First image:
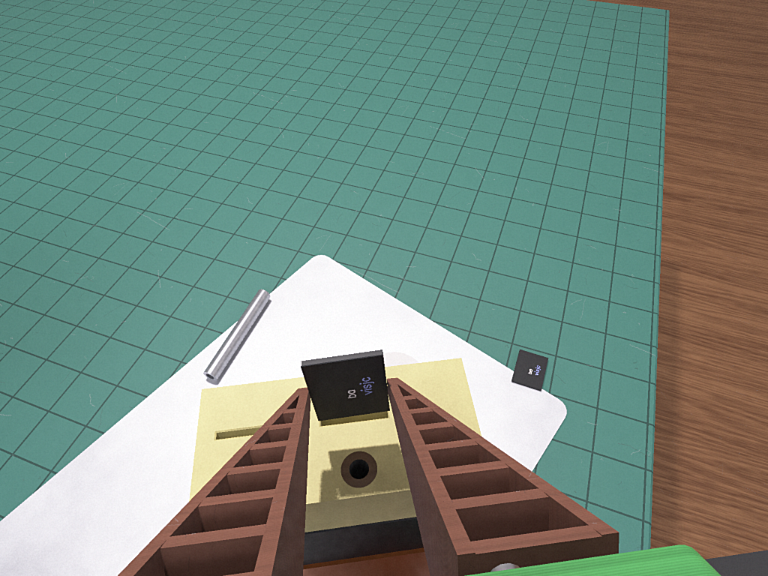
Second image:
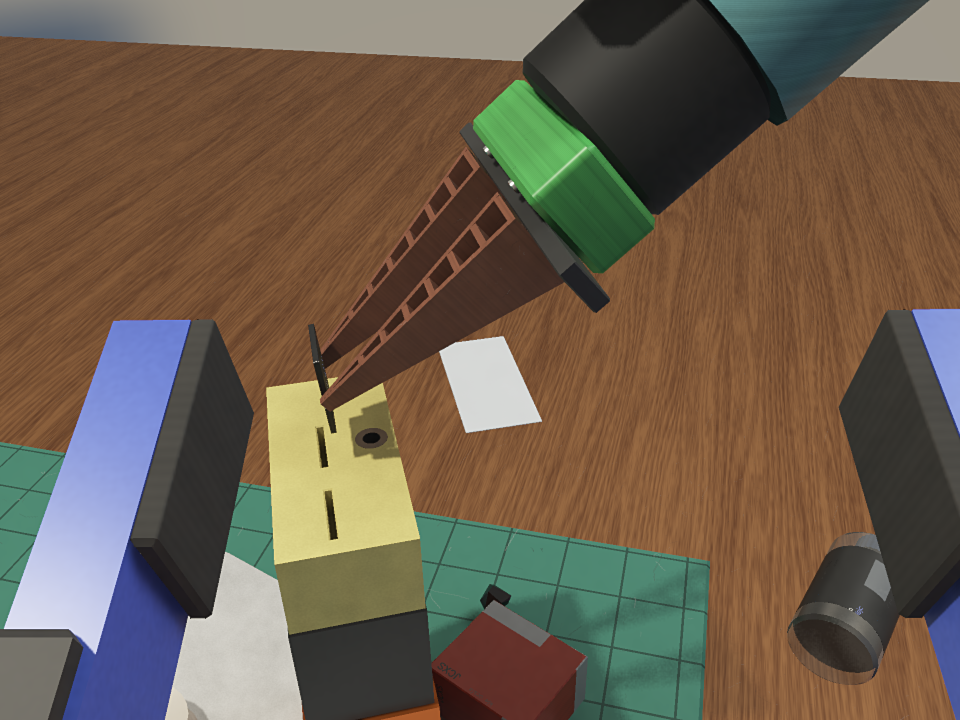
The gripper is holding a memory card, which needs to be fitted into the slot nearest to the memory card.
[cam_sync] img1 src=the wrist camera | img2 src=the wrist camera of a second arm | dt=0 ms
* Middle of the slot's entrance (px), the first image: (354, 418)
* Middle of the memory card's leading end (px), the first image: (354, 413)
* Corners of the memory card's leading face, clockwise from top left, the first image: (318, 415), (389, 405), (390, 411), (318, 421)
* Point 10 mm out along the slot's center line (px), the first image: (352, 405)
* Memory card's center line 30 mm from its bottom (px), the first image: (342, 361)
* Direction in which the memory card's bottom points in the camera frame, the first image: [0.07, 0.68, 0.73]
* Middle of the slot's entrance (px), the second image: (322, 445)
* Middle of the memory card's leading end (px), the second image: (330, 412)
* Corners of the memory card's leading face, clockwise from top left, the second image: (325, 393), (330, 392), (336, 432), (331, 434)
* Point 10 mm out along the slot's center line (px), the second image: (319, 424)
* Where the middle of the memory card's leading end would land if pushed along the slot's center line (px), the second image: (335, 443)
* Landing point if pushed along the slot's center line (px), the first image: (356, 430)

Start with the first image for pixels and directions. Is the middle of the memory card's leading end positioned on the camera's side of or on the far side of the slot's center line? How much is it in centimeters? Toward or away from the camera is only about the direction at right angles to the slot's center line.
Camera's side, 0.49 cm

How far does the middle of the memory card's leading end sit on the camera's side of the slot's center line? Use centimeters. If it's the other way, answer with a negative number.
0.49

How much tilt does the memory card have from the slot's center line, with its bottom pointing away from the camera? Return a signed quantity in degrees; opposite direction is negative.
-5

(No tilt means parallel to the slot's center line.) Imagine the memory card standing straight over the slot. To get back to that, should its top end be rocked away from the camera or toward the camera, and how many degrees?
Toward the camera, 5 degrees.

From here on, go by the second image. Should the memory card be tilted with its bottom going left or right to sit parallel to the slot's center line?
Left

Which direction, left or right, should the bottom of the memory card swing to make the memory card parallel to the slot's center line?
Left
